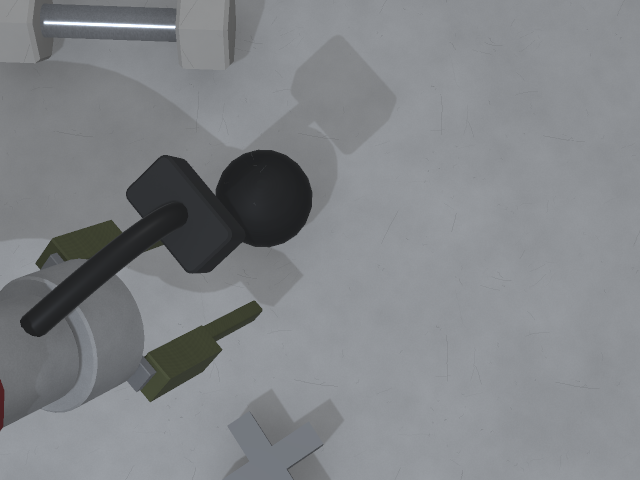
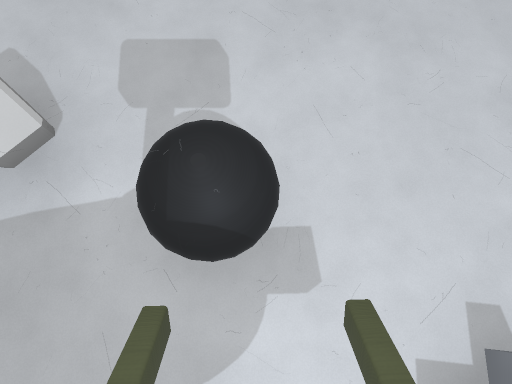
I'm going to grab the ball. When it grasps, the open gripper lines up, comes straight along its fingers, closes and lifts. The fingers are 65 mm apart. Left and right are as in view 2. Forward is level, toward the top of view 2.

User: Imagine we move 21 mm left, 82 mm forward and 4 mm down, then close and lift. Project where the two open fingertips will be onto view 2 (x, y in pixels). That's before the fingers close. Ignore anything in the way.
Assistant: (143, 132) and (280, 128)

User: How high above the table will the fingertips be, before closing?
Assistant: 47 mm

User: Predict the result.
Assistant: It slips out of the fingers as they lift.

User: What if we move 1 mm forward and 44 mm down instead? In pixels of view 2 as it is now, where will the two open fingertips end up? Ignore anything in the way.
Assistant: (192, 314) and (321, 309)

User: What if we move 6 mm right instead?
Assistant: (187, 317) and (361, 312)

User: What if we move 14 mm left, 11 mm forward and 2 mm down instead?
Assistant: (137, 286) and (303, 281)
